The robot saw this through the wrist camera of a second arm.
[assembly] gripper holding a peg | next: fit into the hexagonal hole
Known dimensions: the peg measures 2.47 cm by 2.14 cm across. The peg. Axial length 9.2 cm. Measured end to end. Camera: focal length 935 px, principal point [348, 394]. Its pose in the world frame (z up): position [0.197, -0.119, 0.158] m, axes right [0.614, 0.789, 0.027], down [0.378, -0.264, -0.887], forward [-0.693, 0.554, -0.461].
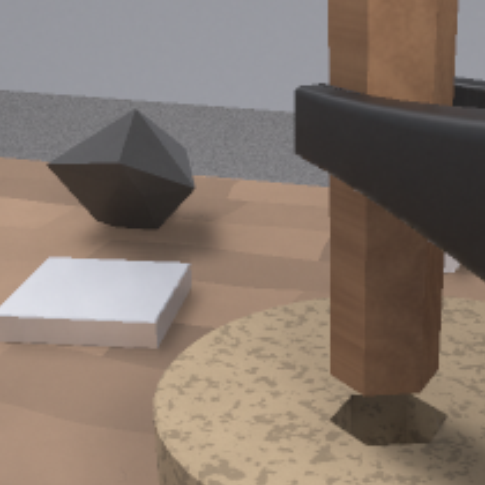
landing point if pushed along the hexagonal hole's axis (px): [382, 420]
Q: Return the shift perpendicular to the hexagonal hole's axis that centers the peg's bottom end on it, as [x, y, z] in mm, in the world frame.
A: [0.0, 2.0, 0.0]
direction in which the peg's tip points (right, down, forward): [0.00, 0.88, 0.48]
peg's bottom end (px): [384, 372]
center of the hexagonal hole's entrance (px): [389, 417]
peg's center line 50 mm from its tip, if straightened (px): [395, 150]
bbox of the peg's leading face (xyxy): [333, 351, 436, 395]
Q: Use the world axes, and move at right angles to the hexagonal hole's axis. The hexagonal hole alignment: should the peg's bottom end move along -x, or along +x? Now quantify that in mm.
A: 0.0 mm
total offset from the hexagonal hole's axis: 2.0 mm
